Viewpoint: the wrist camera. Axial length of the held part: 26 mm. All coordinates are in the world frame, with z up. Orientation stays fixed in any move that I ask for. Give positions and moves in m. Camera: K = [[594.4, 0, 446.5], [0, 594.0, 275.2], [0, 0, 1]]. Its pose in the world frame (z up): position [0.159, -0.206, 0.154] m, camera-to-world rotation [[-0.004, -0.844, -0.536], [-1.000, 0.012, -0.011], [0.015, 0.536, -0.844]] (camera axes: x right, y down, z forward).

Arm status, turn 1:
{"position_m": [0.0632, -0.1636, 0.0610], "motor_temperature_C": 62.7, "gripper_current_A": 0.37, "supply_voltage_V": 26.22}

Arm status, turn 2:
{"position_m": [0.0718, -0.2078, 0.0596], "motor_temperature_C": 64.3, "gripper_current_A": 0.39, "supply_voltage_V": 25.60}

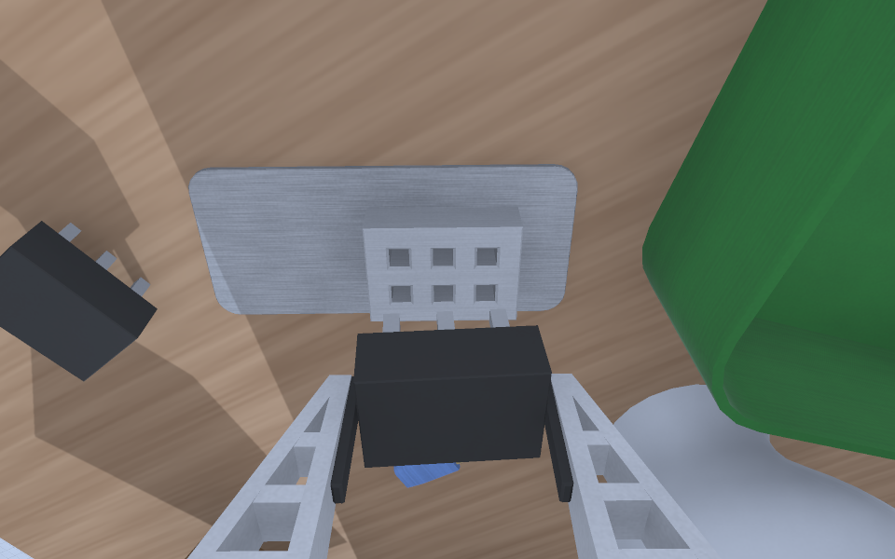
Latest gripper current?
0.39 A
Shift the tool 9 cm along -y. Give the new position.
[0.0718, -0.2978, 0.0596]
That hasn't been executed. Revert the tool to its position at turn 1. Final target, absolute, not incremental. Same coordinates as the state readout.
[0.0632, -0.1636, 0.0610]
